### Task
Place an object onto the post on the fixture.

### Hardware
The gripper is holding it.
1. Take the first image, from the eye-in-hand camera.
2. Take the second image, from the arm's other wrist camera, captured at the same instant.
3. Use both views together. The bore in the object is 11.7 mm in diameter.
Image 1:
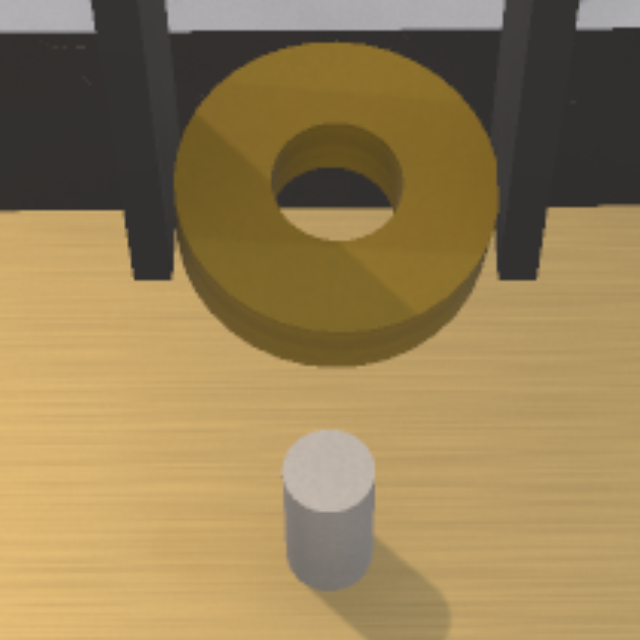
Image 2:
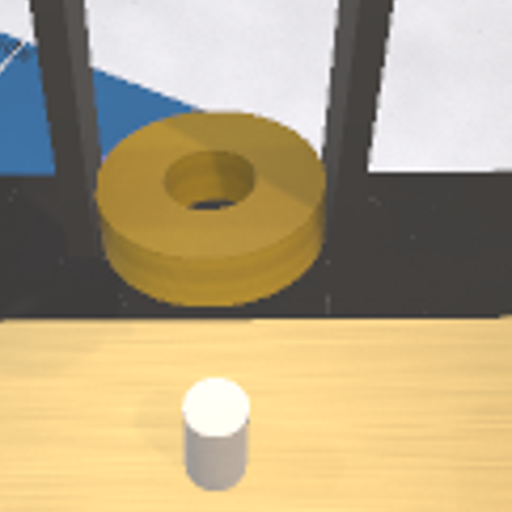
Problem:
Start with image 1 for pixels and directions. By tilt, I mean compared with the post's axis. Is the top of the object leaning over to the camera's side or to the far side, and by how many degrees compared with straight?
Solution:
To the camera's side, 11 degrees.
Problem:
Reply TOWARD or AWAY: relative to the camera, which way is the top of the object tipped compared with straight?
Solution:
TOWARD
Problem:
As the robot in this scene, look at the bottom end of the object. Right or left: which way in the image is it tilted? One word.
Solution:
left
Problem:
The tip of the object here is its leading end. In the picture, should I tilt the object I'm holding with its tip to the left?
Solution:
No
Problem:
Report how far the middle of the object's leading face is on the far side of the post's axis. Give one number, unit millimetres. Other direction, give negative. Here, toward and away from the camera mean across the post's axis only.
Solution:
-0.5
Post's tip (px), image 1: (328,470)
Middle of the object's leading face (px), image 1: (332,222)
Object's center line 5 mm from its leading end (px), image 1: (335,198)
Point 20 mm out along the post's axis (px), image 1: (328,376)
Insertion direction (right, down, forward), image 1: [0.00, 0.63, 0.77]
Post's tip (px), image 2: (216,406)
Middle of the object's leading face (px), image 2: (213,228)
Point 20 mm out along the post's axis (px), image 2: (216,341)
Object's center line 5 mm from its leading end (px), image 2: (211,200)
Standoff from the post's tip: 47.4 mm
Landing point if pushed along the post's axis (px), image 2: (213,404)
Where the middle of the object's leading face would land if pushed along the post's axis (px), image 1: (333,473)
